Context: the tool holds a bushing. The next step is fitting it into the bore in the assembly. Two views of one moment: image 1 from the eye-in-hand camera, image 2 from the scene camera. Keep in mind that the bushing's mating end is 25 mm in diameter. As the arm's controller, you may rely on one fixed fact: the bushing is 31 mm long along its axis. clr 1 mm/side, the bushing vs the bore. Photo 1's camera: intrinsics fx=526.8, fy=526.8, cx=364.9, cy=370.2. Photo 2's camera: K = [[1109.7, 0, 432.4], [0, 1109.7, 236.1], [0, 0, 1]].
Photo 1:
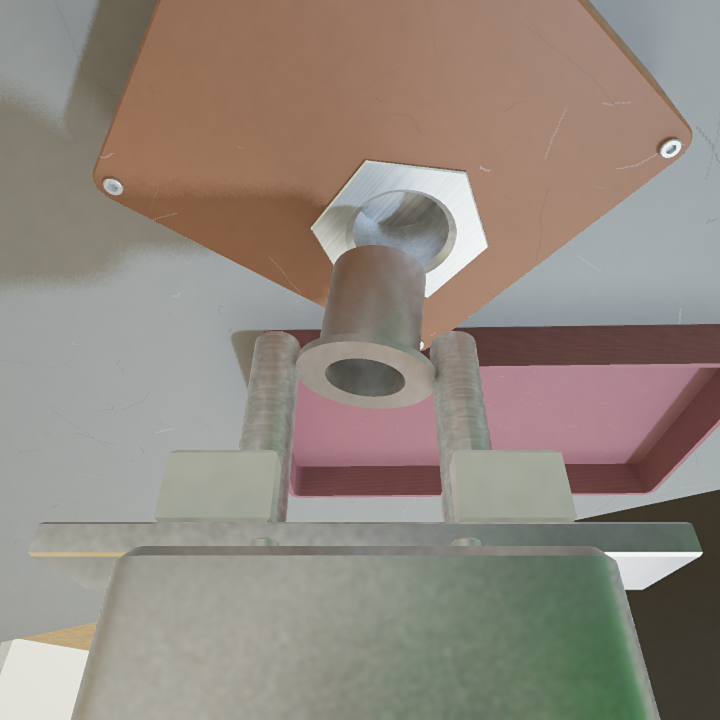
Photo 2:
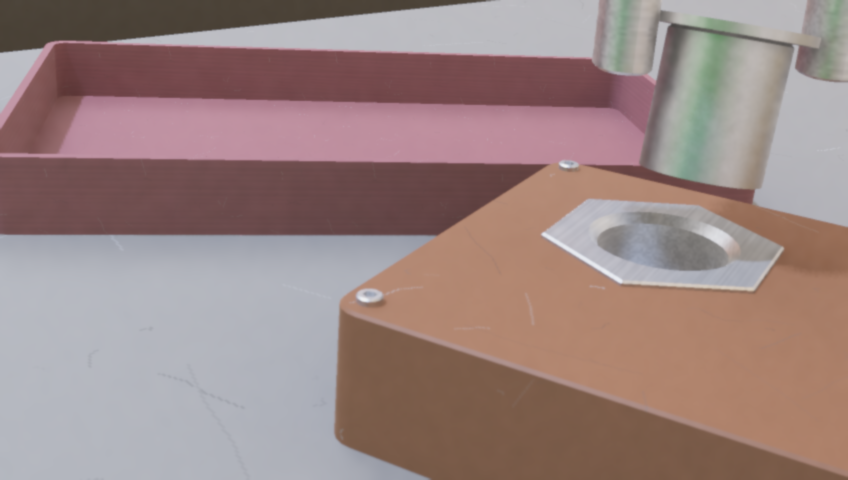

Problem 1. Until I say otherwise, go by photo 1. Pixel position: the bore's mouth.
(400, 238)

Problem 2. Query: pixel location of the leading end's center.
(379, 277)

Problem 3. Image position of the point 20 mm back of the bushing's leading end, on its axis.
(370, 340)

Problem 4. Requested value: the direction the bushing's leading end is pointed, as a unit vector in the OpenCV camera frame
[0.12, -0.87, 0.47]

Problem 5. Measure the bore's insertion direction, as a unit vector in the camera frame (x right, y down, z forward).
[0.00, -0.79, 0.61]

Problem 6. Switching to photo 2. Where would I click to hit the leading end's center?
(699, 174)

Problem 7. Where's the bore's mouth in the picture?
(663, 239)

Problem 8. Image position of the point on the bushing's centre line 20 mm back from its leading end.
(721, 77)

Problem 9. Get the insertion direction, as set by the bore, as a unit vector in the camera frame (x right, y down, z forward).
[-0.07, 0.92, 0.38]

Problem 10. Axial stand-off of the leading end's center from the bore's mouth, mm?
14 mm

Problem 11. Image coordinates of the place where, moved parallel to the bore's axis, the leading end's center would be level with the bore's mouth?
(688, 235)

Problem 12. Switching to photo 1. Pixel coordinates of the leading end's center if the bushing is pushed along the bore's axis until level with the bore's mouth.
(378, 244)

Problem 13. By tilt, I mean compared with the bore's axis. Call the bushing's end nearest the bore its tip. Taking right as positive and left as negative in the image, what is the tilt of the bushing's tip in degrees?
8°

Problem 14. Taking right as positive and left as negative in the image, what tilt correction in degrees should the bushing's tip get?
-8°

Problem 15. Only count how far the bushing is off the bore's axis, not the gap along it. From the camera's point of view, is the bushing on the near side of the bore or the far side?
The far side.

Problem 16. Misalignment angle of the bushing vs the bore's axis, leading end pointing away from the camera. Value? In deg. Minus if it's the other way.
-9

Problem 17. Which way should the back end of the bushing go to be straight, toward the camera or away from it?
Toward the camera, by 9°.

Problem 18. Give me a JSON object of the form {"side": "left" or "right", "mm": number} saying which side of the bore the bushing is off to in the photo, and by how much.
{"side": "left", "mm": 6}

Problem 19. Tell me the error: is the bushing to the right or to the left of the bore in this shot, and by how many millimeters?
To the left, 6 millimeters
